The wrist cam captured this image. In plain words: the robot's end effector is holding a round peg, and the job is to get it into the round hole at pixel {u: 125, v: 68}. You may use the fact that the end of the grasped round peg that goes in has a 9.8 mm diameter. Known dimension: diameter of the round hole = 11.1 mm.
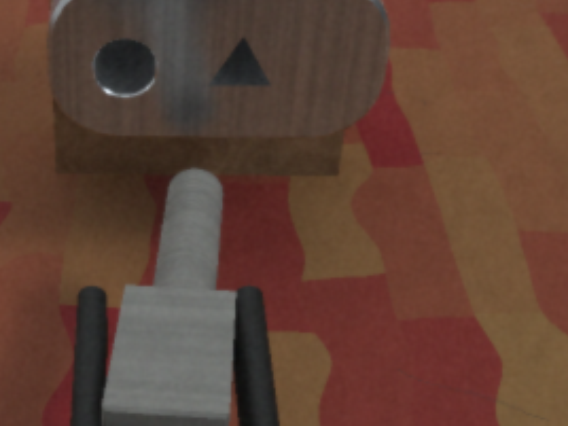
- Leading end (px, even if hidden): (195, 190)
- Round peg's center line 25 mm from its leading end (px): (187, 264)
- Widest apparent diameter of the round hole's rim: 62 px
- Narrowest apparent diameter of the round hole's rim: 55 px
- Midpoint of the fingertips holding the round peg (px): (169, 313)
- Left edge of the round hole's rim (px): (93, 69)
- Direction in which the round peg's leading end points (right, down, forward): [0.10, -0.54, 0.83]
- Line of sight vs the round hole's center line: 29°
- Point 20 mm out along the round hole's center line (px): (124, 128)
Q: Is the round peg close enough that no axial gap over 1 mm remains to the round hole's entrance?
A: No
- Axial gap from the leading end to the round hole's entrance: 13.0 mm
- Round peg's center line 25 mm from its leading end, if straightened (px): (201, 279)
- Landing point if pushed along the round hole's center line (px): (193, 150)
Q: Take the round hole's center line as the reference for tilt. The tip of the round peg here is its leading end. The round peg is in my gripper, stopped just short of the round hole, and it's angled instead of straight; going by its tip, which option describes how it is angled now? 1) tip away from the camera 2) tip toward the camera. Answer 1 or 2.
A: 1
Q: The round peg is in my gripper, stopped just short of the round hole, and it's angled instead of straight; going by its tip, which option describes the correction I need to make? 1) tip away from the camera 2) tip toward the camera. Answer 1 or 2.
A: 2
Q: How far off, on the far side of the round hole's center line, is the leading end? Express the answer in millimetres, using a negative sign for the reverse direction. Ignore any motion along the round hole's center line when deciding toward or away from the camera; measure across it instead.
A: 17.8
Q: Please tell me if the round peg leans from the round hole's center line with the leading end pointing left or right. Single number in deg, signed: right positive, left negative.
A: 5
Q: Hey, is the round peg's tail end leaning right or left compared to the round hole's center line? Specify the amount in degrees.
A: 5° left
